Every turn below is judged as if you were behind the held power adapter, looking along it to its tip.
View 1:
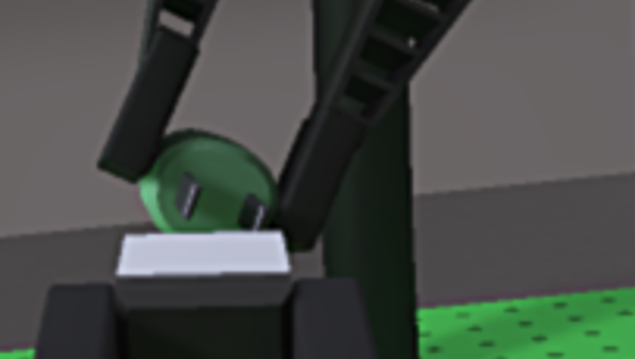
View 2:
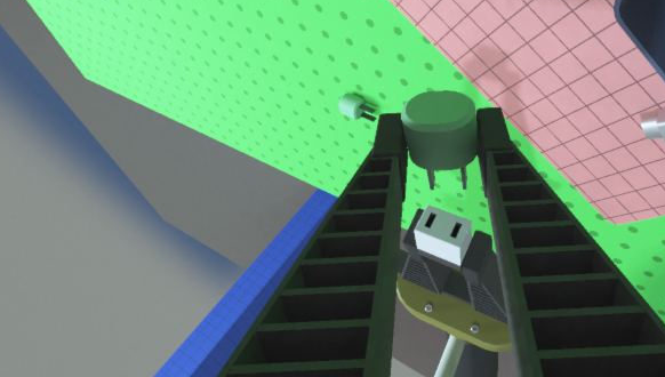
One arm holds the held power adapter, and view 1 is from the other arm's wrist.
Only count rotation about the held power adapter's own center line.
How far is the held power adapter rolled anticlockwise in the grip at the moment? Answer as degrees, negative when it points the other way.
-5.9
